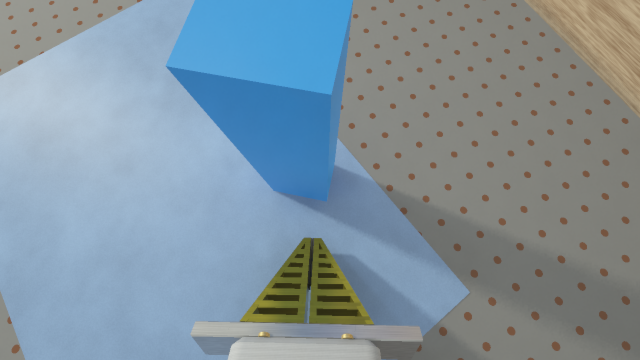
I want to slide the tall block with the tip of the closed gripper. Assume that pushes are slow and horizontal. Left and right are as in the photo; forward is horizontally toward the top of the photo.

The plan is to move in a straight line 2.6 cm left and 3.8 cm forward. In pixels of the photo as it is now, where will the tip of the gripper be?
(273, 181)

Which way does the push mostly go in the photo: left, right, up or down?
up

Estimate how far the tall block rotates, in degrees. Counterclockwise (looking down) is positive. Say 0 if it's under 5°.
-18
